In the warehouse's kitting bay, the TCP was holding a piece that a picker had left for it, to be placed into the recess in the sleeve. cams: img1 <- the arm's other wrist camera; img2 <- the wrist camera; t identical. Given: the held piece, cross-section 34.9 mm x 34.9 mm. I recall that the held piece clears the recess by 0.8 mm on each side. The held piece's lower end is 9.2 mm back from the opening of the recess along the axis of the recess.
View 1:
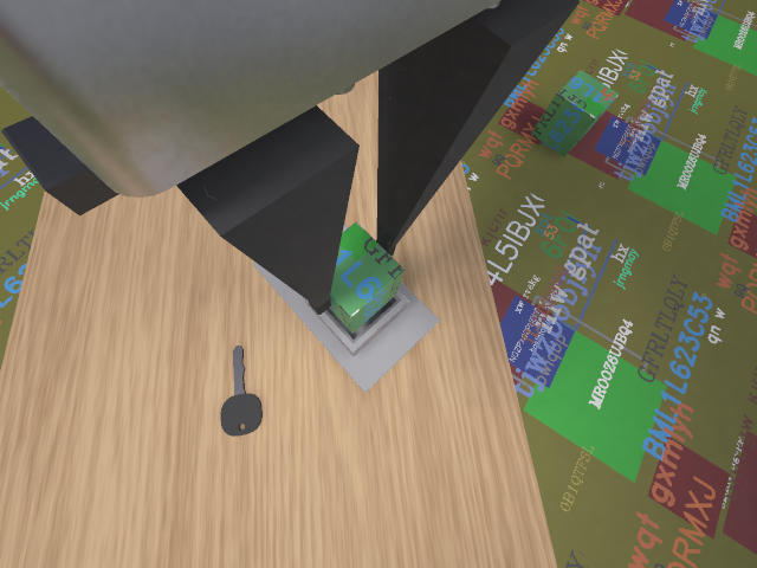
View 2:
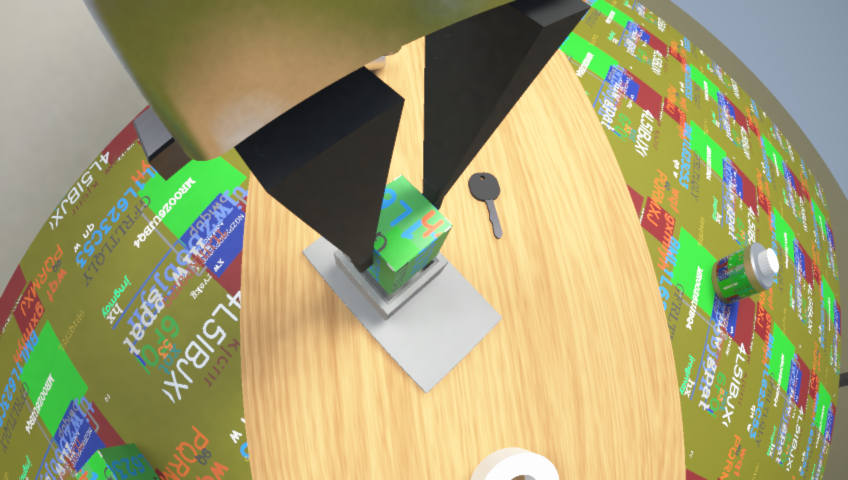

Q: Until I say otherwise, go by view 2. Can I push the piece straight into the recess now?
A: Yes. It's lined up and straight, so guide it straight in.

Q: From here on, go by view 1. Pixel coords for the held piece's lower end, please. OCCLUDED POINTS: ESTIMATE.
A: (355, 292)

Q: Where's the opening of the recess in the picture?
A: (355, 297)

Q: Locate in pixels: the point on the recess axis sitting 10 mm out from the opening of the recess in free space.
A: (355, 293)

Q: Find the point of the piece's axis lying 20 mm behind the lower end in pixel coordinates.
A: (354, 281)

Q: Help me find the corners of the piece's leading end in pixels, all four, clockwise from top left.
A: (314, 290), (357, 255), (395, 294), (352, 332)

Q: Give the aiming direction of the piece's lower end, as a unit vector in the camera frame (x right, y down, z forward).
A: [-0.05, 0.32, 0.95]

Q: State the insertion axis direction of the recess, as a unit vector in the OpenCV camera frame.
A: [-0.04, 0.32, 0.95]

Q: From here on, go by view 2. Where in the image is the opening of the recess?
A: (391, 257)

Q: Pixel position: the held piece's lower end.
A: (392, 252)

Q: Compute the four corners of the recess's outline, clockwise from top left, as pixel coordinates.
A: (346, 253), (394, 217), (435, 260), (388, 300)

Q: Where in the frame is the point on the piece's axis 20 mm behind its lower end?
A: (395, 238)

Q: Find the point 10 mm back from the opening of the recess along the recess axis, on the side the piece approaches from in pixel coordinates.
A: (392, 251)

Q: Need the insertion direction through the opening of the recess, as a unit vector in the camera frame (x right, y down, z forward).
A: [-0.15, 0.38, 0.91]

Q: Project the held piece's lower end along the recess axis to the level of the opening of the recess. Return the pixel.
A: (391, 258)

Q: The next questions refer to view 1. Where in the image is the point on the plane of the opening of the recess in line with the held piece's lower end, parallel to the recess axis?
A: (355, 297)
